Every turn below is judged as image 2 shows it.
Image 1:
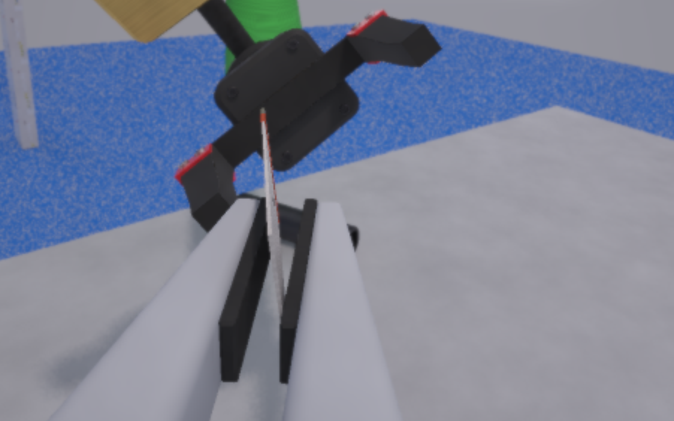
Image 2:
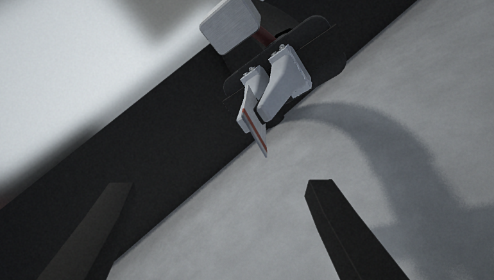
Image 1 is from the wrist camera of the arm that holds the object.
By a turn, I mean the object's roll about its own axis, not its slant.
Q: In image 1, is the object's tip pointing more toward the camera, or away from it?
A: away
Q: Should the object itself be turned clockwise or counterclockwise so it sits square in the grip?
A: counterclockwise
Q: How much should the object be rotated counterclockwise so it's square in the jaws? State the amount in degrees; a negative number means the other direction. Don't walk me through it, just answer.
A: 8
